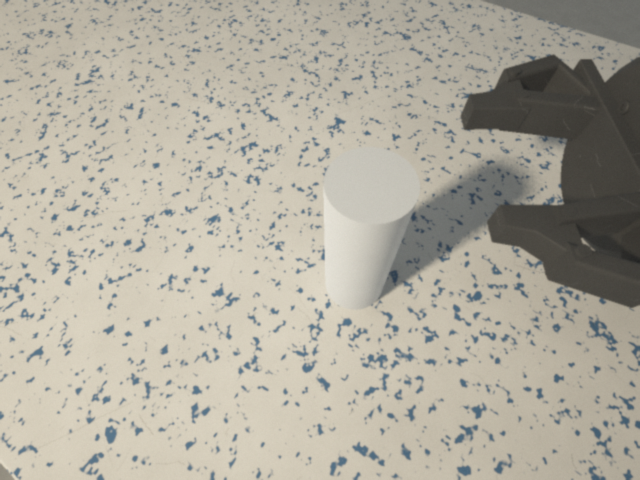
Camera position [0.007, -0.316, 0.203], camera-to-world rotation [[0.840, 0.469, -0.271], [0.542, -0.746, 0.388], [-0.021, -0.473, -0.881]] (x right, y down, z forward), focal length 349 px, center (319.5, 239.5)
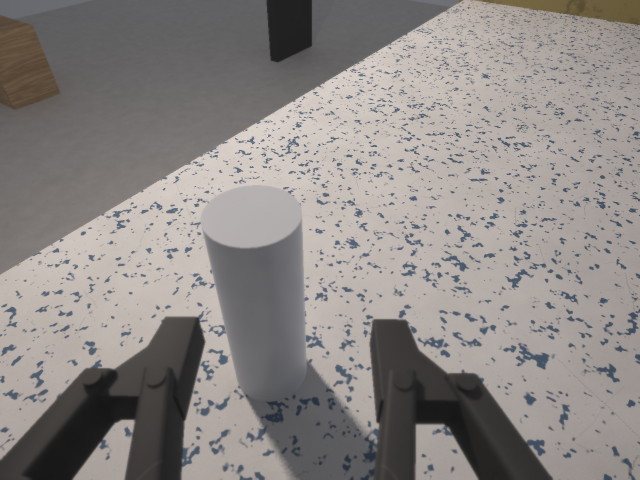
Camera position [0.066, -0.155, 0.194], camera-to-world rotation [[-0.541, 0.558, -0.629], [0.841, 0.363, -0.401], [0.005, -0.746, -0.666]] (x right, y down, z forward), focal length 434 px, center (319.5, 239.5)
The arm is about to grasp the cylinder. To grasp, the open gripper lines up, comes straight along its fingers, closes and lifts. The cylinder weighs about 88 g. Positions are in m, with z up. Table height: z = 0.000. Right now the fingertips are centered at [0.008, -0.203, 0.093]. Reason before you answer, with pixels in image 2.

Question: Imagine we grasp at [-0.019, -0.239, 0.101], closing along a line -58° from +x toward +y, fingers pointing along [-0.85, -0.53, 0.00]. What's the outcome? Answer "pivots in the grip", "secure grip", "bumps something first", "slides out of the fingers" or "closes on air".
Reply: Open fingertips: [176, 215] and [315, 216]
Their height above the table: 0.101 m
Way in: clear.
The fingers overlap it by 0.015 m from their tips.
Width at the pads: 0.034 m
Once gripped, the pads press on it about 10° from head-on.
Weight: about 88 g
Center of mass: [263, 305]
The pads can hold that.
Answer: secure grip
